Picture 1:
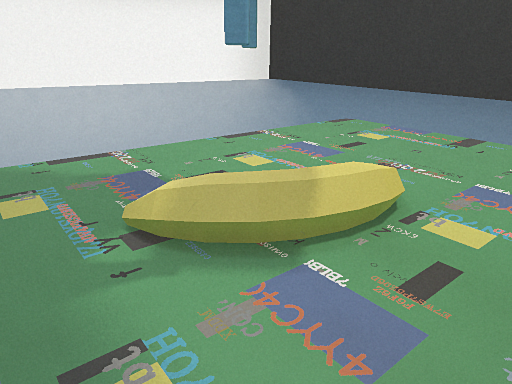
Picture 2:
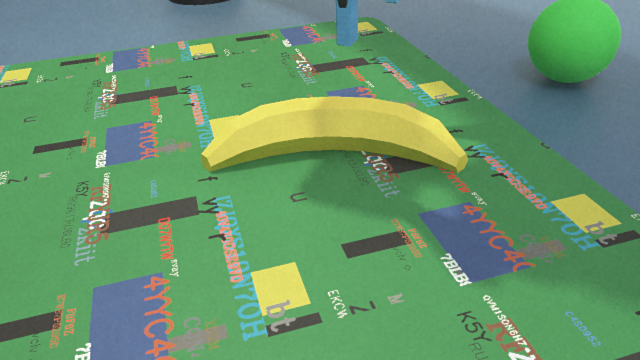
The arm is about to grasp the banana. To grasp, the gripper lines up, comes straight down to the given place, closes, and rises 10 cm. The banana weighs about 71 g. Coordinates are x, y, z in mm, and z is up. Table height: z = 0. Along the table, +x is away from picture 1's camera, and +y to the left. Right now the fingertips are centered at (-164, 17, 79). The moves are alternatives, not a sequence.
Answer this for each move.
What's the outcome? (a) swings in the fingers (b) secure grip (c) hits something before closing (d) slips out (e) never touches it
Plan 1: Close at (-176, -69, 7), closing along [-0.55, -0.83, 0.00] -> c
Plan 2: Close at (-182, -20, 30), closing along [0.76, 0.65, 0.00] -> e
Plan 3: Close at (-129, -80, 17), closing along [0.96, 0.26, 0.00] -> e
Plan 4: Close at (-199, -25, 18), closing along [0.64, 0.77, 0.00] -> c
